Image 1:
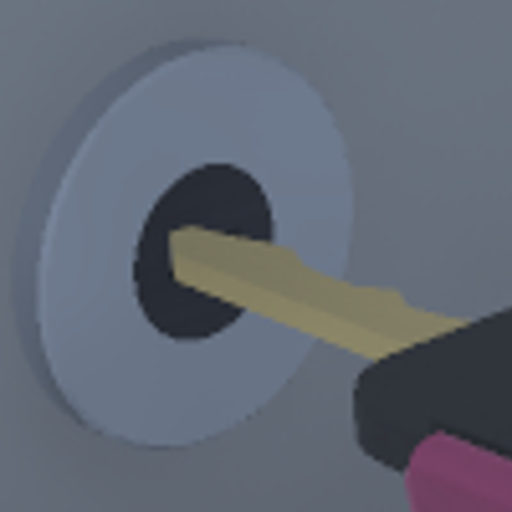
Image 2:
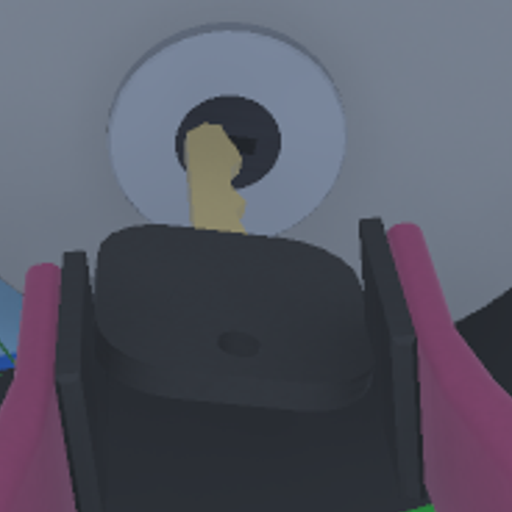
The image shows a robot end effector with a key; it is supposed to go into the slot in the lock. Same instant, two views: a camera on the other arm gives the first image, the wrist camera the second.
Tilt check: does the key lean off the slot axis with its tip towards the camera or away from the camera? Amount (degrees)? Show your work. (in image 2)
Tip at (211, 131)
50 mm back along its center line: (239, 385)
If it were straight, that would be at (236, 386)
The difference has a component of 0.5 px towards the camera
At about 9.78 px/mm, that's 0.5 / 9.78 = 0.1 mm
Its rear end leans asin(0.1 / 50) = 0° that way
So: 0 degrees
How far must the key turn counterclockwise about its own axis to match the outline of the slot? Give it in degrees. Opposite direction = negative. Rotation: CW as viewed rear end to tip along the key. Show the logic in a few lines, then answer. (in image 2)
Across its tip, its midline runs from (203, 130) to (219, 132)
Matched to the slot, that would run from (203, 130) to (219, 132)
So it's rolled about 0°
So: 0
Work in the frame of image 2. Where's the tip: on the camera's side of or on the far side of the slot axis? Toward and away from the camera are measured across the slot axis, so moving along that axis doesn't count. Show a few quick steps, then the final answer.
Image 2: tip at (211, 131), slot at (228, 143)
Image 1: tip at (180, 243), slot at (204, 252)
Let g be the gap along the axis, d the offset away from image 2's camera, and s the offset to the right in image 2
s ≈ -1.7 mm
In image 2 it looks -1.6 mm out along the axis: 0.44 g + 0.9 d + 0.01 s = -1.6
In image 1 it looks -1.7 mm out along the axis: 0.7 g + 0.51 d + 0.49 s = -1.7
Solving: g = 0.1 mm, d = -1.8 mm
So: camera's side
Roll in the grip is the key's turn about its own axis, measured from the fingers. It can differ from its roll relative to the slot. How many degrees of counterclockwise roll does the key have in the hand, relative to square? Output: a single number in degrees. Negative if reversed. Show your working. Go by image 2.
Across its tip, its midline runs from (203, 130) to (219, 132)
Square in the fingers, that would run from (203, 132) to (219, 130)
So it's rolled about 15° clockwise
So: -15
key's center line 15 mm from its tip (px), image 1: (336, 303)
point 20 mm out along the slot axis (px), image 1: (414, 335)
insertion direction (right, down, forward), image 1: [-0.67, -0.31, 0.67]
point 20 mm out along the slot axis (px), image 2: (238, 229)
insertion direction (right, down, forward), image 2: [-0.07, -0.42, 0.91]
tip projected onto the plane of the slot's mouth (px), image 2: (211, 130)
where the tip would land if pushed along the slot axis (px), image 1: (178, 242)
